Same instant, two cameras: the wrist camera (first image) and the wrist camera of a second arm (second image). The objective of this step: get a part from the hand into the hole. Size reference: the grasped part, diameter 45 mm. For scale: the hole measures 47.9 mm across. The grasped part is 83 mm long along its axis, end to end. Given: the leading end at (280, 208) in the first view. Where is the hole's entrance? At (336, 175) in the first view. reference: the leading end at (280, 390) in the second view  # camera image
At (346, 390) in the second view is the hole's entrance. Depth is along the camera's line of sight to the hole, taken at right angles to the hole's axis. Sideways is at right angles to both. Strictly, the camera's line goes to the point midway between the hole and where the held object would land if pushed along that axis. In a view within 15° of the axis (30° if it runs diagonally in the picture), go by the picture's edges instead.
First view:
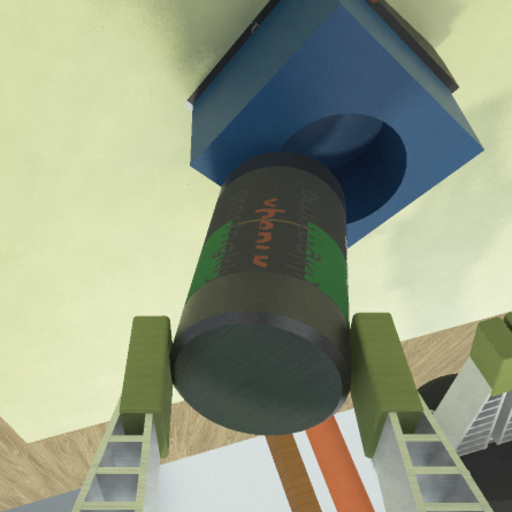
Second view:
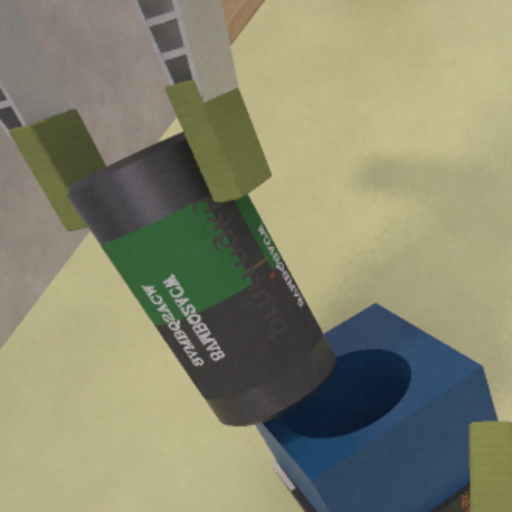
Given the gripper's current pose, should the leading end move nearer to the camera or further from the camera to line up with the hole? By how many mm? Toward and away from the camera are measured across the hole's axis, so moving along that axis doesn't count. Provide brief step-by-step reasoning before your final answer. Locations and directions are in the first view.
The first view: leading end at (280, 208), hole at (336, 175)
The second view: leading end at (280, 390), hole at (346, 390)
Let g be the gap along the axis, d the offset away from the first view's camera, and s the offset to the right in the first view
s ≈ -21.2 mm
In the first view it looks 5.2 mm out along the axis: 0.61 g + 0.79 d + 0.07 s = 5.2
In the second view it looks 9.4 mm out along the axis: 0.83 g - 0.52 d - 0.19 s = 9.4
Solving: g = 7.9 mm, d = 2.3 mm
Answer: nearer, 2.3 mm
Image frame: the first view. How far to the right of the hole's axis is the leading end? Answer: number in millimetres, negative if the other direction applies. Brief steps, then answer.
Leading end at (280, 208), hole at (336, 175)
Gap along the axis ≈ 7.9 mm
Pushed straight in, it lands at (278, 194)
Its miss has a component of 60.4 px to the left
Scale that way ≈ 2.85 px/mm
Offset = 60.4 / 2.85 = 21.2 mm
Answer: -21.2
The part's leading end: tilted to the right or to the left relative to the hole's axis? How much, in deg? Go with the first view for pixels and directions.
right, 7 degrees
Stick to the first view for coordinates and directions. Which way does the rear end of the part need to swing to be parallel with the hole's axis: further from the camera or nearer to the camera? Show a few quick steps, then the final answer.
Leading end at (280, 208)
50 mm back along its center line: (267, 298)
If it were straight, that would be at (294, 315)
The difference has a component of 18.9 px nearer to the camera
At about 2.23 px/mm, that's 18.9 / 2.23 = 8.5 mm
Its rear end leans asin(8.5 / 50) = 10° that way, so its leading end points further from the camera
Answer: further
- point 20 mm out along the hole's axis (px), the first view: (345, 211)
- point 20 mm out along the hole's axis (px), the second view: (325, 345)
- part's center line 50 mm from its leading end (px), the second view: (200, 259)
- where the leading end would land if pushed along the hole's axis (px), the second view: (289, 407)
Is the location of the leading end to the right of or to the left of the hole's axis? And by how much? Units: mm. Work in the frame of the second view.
left, 20.4 mm
